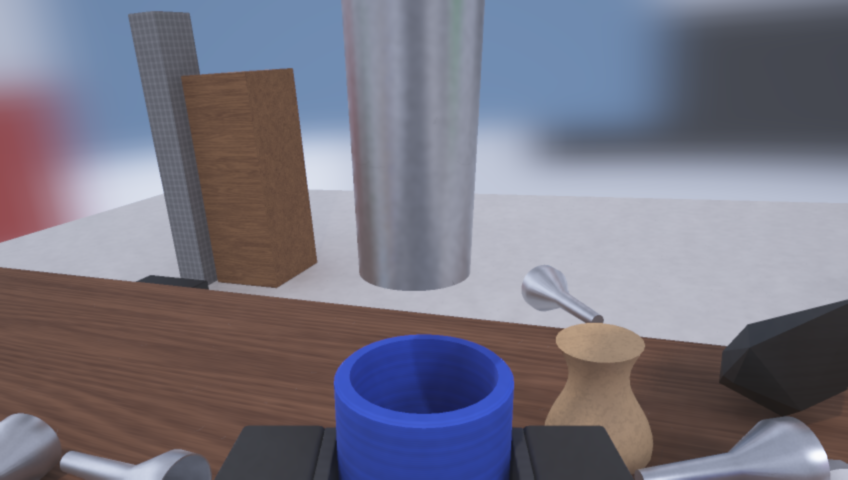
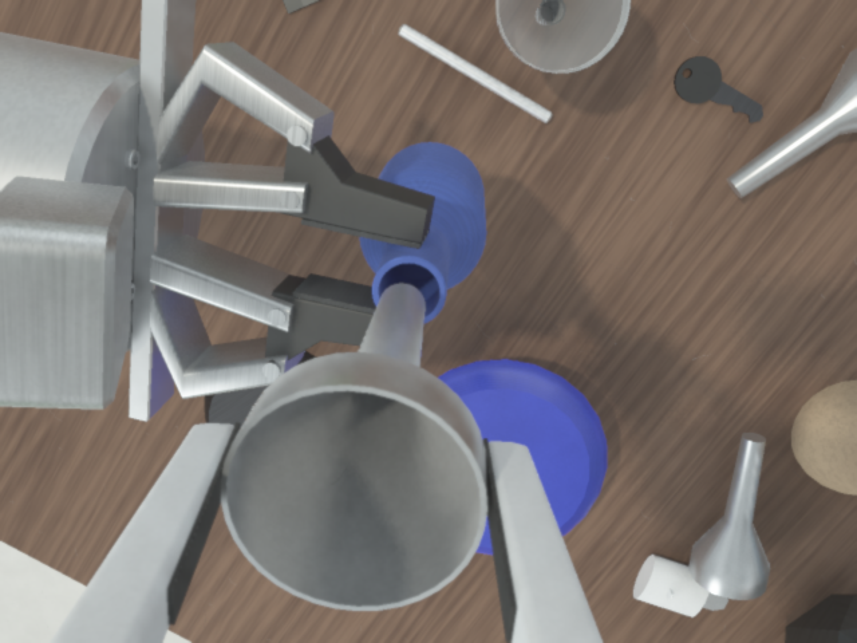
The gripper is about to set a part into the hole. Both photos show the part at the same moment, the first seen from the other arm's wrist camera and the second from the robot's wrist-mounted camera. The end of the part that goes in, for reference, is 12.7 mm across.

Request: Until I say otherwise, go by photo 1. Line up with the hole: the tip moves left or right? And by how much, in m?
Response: right, 0.0008 m
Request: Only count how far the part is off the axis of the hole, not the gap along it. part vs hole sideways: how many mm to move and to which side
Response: 0.8 mm, right
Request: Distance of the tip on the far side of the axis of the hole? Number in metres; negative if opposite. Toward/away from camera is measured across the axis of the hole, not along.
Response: -0.0008
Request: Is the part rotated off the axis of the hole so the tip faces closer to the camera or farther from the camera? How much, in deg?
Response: 0 degrees
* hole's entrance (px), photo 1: (423, 371)
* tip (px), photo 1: (414, 270)
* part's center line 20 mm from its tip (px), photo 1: (413, 40)
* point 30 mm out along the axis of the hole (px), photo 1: (423, 51)
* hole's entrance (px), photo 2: (409, 292)
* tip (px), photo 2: (402, 305)
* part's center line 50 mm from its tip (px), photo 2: (375, 415)
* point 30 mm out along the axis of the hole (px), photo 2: (397, 344)
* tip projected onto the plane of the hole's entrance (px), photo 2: (406, 288)
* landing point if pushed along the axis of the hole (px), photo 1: (415, 376)
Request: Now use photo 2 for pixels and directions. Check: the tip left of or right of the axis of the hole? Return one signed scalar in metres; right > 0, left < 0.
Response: -0.0009
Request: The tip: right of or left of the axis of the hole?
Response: left
